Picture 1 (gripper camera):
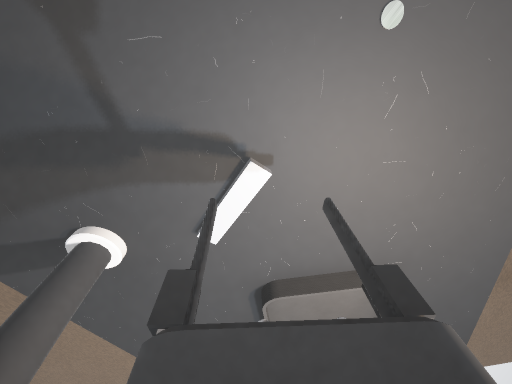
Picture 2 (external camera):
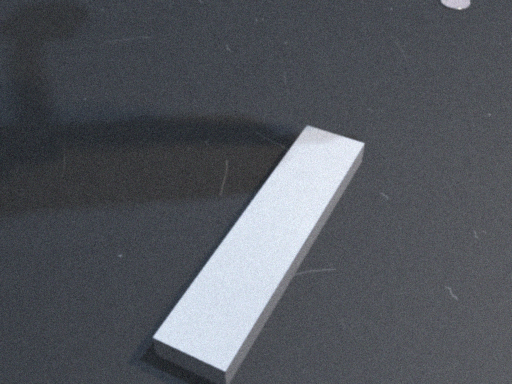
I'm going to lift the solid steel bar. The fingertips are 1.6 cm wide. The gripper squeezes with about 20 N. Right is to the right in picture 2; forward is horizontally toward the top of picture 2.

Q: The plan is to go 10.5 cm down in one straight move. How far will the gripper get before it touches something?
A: All the way
